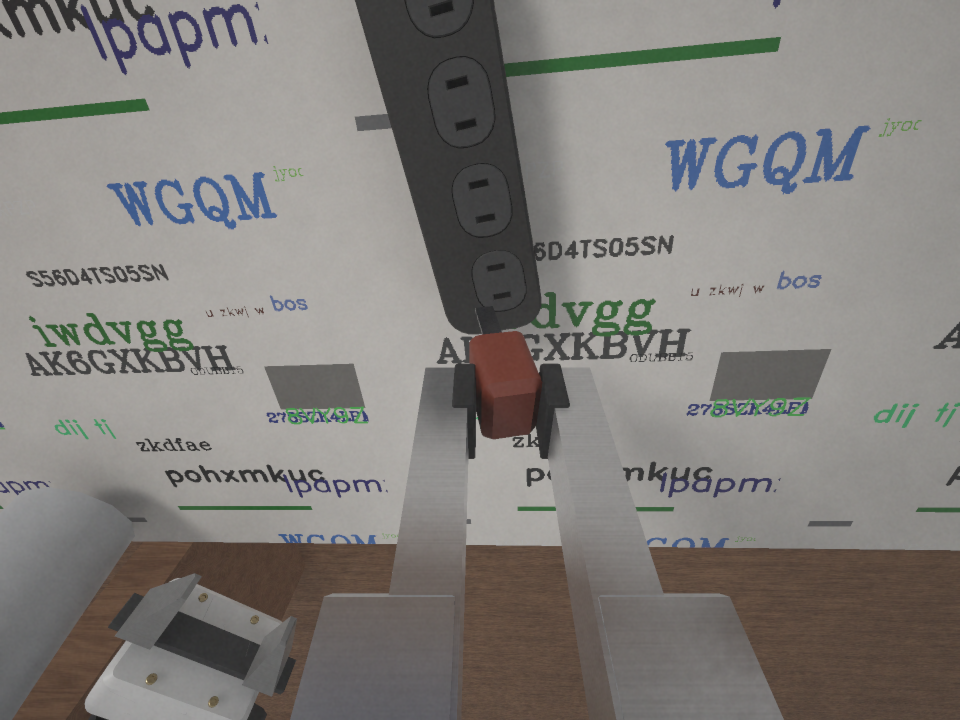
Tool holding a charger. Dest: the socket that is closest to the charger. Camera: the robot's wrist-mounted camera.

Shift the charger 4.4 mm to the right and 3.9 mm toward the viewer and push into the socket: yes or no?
No. Swing the charger's rear end 15° to the left and 10° toward the viewer, pivoting on its tip. Roll it 12° anticlockwise, as seen from its rear end. Then make that move, and guide it straight in.
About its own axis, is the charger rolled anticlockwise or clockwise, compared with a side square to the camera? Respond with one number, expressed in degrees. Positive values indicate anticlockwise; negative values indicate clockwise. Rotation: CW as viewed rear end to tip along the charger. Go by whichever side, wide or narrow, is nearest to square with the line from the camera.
-14
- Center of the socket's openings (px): [499, 282]
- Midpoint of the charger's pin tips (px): [483, 322]
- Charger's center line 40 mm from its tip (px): [509, 404]
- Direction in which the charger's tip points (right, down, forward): [-0.18, -0.67, 0.72]
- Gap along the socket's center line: 30.8 mm
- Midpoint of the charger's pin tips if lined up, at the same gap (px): [496, 313]
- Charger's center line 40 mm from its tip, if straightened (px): [474, 385]
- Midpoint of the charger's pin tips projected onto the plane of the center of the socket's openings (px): [487, 289]
